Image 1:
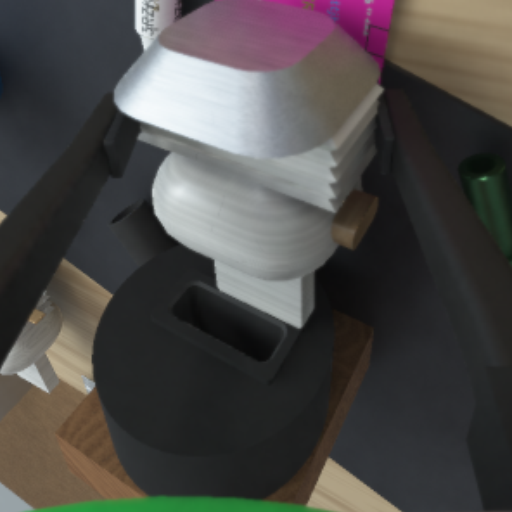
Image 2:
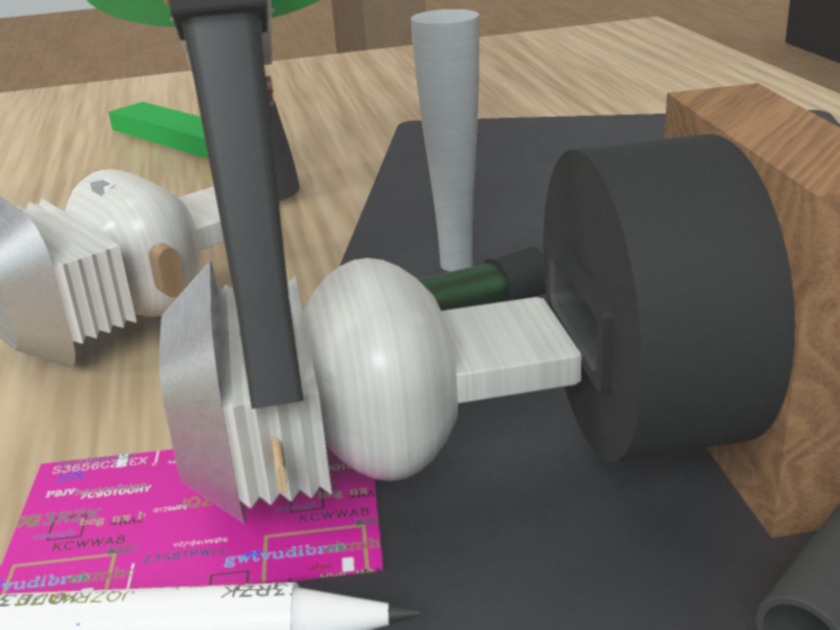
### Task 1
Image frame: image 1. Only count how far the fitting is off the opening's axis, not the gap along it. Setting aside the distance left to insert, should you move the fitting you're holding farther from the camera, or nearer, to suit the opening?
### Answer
Nearer

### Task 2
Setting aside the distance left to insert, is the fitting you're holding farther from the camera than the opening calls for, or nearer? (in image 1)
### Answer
Farther

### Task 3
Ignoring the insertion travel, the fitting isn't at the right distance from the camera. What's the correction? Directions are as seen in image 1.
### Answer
Bring it closer to the camera.

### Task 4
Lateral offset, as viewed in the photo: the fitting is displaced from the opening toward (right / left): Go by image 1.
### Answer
Right

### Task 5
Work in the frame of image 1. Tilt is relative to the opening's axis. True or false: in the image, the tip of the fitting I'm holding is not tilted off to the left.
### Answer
True

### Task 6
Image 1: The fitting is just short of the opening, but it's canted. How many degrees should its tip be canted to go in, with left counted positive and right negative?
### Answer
+1.5°

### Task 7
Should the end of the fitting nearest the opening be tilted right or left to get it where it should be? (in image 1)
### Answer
left

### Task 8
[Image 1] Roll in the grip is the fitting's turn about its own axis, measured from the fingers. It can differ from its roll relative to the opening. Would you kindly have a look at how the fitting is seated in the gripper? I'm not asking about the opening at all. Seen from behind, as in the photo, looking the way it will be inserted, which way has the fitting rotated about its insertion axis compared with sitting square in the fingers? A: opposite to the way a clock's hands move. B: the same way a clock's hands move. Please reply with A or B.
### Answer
B
